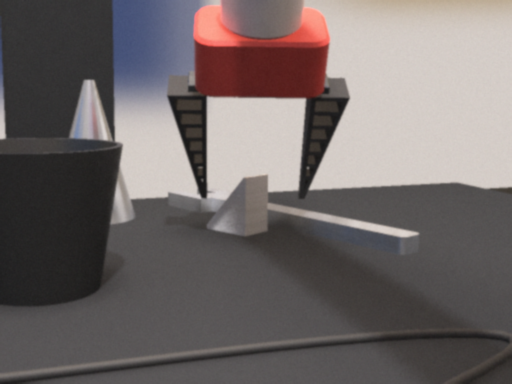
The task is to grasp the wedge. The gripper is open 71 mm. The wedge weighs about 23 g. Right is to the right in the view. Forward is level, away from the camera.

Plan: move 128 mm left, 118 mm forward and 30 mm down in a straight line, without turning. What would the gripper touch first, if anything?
The wrench
